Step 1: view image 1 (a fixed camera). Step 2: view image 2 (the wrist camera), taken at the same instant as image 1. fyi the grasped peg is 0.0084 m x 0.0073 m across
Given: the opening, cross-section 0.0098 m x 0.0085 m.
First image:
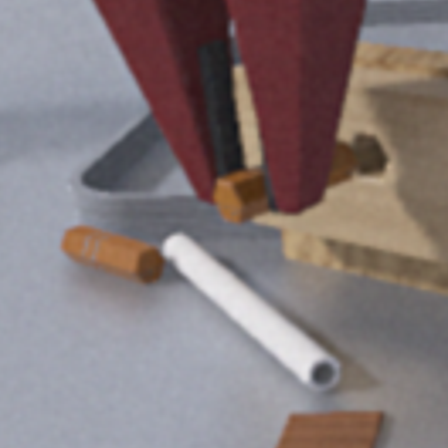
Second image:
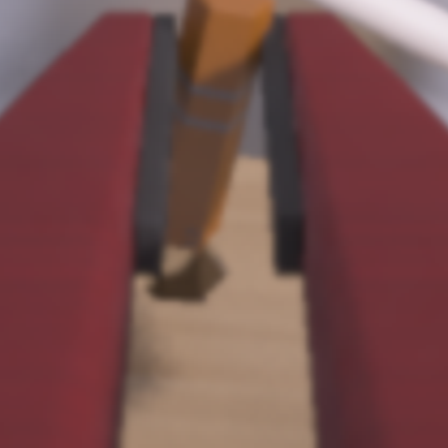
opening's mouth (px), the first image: (368,157)
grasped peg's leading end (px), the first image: (344,157)
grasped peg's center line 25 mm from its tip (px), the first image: (235,199)
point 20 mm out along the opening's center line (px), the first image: (293,190)
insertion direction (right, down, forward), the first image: [0.58, -0.36, 0.73]
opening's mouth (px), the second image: (178,266)
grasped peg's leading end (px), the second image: (178,225)
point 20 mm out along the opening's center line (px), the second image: (194,98)
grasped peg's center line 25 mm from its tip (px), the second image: (229,5)
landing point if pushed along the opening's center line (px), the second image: (172,282)
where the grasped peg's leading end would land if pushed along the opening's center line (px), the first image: (368,147)
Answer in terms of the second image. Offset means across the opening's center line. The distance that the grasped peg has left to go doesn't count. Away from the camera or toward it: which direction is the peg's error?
Toward the camera.
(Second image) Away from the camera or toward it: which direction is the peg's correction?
Away from the camera.
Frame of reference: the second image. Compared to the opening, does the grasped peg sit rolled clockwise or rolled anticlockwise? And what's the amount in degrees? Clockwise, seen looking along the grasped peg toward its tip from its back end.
anticlockwise, 1.1°
